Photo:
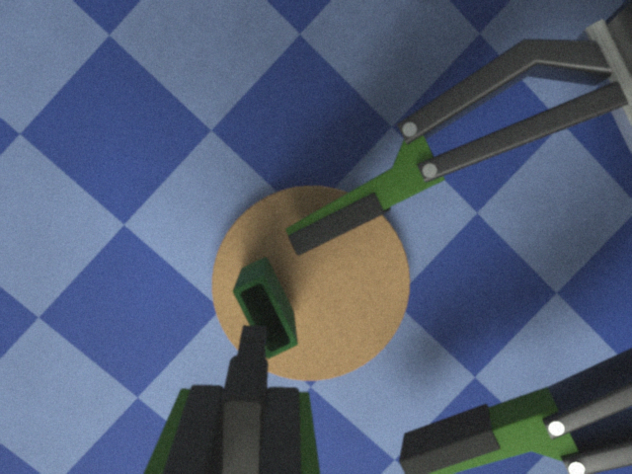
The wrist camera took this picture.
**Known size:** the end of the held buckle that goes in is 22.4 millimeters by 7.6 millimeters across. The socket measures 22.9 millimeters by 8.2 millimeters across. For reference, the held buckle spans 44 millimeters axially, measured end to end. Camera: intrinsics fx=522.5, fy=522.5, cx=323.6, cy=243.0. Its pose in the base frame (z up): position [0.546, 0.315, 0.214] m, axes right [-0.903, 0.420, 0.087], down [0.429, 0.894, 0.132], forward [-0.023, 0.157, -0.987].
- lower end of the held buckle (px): (253, 353)
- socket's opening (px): (265, 318)
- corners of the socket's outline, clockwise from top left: (238, 292), (261, 282), (291, 342), (269, 353)
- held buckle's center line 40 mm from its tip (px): (242, 433)
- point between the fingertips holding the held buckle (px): (244, 421)
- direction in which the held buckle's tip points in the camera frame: [-0.06, -0.30, 0.95]
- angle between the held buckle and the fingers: 0°
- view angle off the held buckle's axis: 29°
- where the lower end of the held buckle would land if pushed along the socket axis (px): (254, 349)
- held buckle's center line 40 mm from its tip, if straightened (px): (246, 408)
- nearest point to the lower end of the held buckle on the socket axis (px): (265, 321)

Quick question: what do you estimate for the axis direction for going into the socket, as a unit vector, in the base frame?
[0.00, 0.00, -1.00]

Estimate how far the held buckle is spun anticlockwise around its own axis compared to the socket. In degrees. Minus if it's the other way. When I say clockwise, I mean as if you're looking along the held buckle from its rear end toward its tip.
-28

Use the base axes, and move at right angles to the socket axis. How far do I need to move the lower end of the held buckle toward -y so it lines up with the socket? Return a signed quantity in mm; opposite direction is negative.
+8

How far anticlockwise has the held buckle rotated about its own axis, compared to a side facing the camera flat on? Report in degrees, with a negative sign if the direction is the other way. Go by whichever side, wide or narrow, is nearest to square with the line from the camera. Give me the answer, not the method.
+5

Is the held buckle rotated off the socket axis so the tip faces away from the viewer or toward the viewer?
toward

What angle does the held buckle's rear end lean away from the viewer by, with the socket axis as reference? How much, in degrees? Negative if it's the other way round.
+10

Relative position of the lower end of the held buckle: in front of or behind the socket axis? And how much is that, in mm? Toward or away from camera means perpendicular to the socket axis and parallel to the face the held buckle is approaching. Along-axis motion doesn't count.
behind, 11 mm

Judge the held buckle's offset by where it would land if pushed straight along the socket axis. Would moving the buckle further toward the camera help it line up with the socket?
Yes

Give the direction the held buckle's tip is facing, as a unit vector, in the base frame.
[-0.10, -0.14, -0.99]

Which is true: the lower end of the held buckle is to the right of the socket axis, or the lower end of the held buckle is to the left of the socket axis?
left

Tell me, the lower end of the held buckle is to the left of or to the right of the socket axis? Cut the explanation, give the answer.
left

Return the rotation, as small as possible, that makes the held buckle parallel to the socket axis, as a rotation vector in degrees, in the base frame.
[8, -5, 0]

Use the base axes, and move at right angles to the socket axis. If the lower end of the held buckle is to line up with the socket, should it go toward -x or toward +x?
-x
